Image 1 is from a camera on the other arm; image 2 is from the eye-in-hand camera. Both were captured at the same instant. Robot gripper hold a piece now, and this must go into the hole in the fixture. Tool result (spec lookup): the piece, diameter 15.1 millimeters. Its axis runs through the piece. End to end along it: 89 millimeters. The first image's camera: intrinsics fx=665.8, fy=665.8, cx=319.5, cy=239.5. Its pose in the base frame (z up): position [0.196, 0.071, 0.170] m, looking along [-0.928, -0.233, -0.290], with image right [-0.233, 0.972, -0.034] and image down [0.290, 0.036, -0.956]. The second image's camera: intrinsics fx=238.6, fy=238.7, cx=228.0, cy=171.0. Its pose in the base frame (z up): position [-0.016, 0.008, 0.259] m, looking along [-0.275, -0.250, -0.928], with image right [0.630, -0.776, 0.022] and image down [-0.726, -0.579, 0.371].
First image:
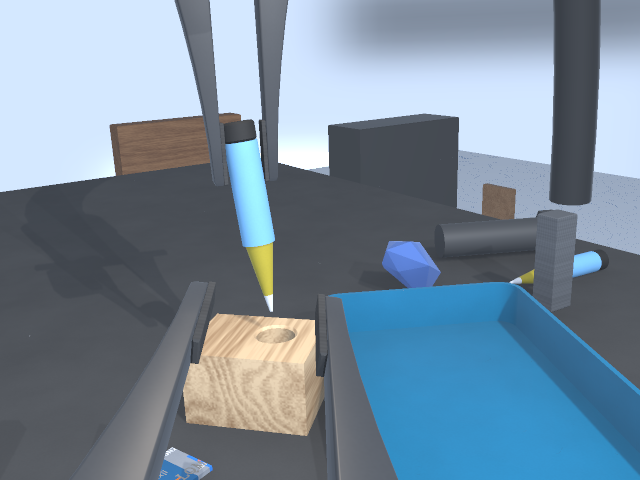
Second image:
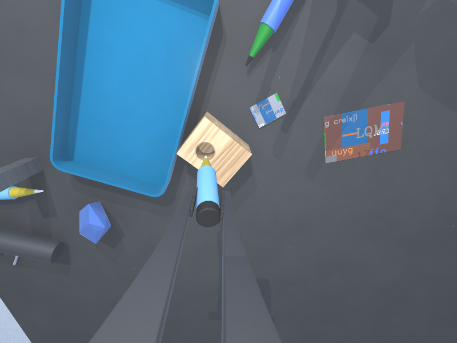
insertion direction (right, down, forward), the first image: [0.03, 0.96, 0.29]
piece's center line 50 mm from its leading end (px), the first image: (252, 207)
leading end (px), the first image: (271, 311)

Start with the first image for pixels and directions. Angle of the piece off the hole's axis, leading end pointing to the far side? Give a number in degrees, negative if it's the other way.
-5.0

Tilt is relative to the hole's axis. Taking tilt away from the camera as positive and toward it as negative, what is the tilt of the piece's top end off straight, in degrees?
+5.0°
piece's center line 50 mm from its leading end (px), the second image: (207, 184)
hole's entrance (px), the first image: (275, 333)

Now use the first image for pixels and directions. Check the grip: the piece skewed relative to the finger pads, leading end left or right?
right

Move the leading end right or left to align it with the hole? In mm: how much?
right, 1.3 mm
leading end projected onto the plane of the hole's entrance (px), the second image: (206, 152)
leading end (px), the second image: (205, 156)

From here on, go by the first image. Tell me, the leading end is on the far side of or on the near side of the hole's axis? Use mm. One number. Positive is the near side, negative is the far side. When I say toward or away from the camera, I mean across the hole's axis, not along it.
0.5
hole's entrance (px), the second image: (205, 152)
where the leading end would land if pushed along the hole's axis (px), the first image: (272, 334)

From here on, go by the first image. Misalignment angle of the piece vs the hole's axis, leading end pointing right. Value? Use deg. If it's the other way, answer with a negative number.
6.7

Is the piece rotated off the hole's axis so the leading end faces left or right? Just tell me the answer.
right
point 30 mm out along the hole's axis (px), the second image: (202, 162)
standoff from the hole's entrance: 12.0 mm

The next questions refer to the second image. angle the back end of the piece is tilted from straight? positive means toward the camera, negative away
-5.7°

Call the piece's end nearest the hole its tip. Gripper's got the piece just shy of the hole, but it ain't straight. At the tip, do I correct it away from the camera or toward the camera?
Away

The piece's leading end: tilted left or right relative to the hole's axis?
left

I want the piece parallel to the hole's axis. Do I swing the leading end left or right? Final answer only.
right
